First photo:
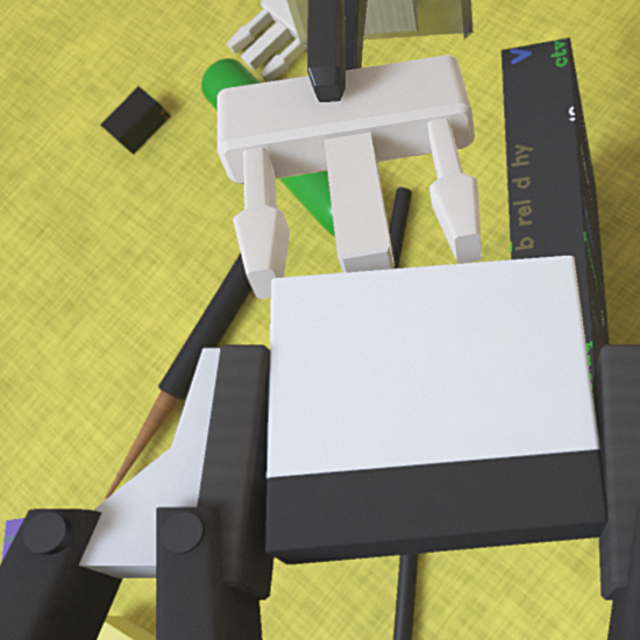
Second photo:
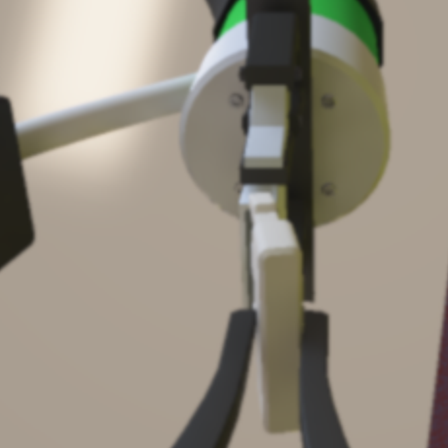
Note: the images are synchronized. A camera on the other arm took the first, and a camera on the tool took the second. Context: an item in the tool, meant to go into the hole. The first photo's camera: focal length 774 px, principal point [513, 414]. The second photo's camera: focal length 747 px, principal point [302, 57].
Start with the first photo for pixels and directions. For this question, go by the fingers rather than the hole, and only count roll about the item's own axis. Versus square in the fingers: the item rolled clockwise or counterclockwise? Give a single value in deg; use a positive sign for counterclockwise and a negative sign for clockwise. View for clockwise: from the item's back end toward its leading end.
0.7
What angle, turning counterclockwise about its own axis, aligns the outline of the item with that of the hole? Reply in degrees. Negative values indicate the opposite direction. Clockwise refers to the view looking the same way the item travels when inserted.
0.0
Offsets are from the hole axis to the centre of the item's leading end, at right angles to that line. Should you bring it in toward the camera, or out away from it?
In toward the camera
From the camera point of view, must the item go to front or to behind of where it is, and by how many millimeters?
To front, 2.2 mm
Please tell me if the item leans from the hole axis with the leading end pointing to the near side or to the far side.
Near side
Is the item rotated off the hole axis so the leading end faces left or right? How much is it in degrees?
5.3° right
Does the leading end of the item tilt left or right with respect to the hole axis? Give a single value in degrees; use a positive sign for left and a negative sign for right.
-5.3
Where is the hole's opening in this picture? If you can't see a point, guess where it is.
[427, 285]
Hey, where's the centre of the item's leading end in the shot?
[367, 266]
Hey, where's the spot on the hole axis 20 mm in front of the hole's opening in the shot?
[420, 163]
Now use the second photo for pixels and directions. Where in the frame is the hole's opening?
[259, 273]
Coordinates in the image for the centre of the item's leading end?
[262, 254]
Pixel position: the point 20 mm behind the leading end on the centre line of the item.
[271, 294]
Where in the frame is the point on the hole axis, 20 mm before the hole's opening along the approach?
[250, 323]
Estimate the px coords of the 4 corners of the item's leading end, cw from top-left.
[249, 193], [271, 192], [274, 313], [253, 315]
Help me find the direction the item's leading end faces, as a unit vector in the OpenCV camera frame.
[-0.15, -0.18, 0.97]
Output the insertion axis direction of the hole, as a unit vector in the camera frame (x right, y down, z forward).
[0.06, -0.30, 0.95]
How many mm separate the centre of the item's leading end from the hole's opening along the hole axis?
4.4 mm
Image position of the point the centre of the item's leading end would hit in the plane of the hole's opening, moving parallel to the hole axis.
[264, 244]
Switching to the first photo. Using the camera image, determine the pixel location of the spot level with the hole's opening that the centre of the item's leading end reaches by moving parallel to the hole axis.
[368, 294]
